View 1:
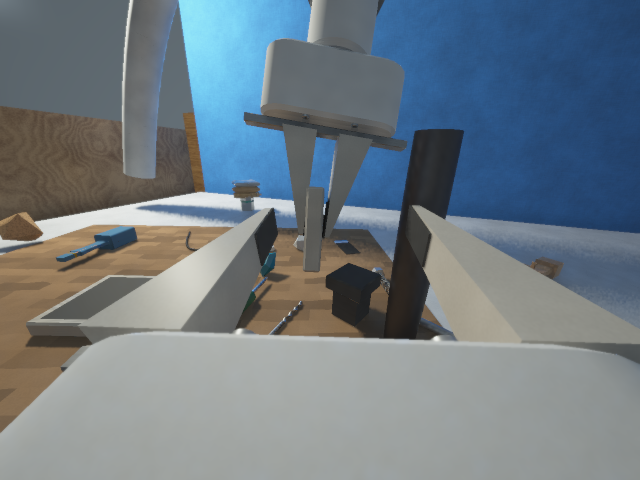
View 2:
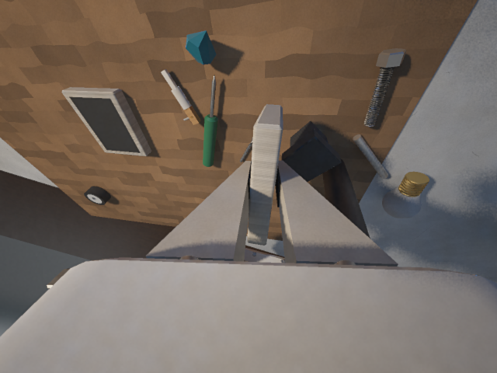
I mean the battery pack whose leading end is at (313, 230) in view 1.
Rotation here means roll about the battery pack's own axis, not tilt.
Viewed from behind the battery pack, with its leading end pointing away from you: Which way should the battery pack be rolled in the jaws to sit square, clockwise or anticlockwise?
anticlockwise
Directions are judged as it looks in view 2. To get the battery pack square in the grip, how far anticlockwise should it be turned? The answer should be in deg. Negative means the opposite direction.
5
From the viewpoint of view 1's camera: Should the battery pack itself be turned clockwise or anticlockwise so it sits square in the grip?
clockwise
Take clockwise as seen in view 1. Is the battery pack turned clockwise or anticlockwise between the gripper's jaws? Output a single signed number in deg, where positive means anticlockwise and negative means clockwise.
5
